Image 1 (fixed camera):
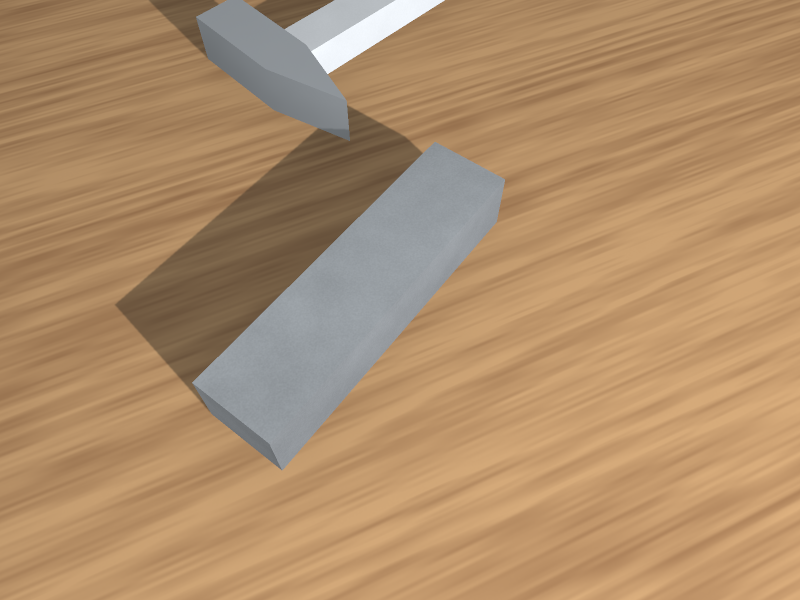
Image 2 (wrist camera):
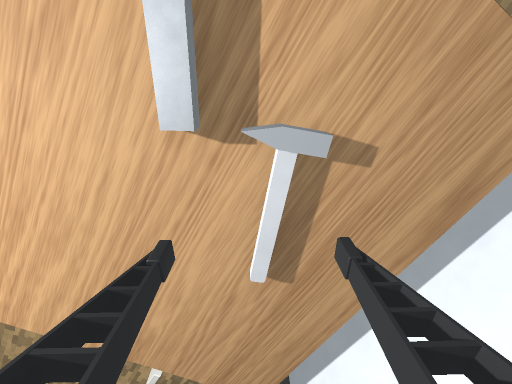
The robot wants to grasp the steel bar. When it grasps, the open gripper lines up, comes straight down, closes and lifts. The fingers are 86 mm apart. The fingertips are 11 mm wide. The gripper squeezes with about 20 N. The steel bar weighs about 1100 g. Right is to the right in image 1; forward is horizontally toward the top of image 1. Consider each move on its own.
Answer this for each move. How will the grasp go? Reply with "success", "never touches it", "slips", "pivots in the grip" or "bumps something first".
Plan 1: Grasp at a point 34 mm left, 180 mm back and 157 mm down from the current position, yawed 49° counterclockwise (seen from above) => slips
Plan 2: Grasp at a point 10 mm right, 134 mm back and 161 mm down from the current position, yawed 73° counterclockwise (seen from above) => bumps something first
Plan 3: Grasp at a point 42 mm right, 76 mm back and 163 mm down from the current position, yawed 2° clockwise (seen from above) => pivots in the grip
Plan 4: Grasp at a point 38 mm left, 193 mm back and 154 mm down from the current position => pivots in the grip
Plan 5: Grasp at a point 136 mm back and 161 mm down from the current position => success
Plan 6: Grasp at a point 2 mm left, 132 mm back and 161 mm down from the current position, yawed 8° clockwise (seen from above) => success
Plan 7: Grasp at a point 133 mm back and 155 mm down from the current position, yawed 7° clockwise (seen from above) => success
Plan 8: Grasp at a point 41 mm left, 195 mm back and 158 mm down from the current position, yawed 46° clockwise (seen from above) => slips
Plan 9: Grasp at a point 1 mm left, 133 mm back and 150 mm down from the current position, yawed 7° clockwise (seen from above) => success
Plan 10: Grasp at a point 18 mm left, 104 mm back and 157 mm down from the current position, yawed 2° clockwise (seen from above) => bumps something first
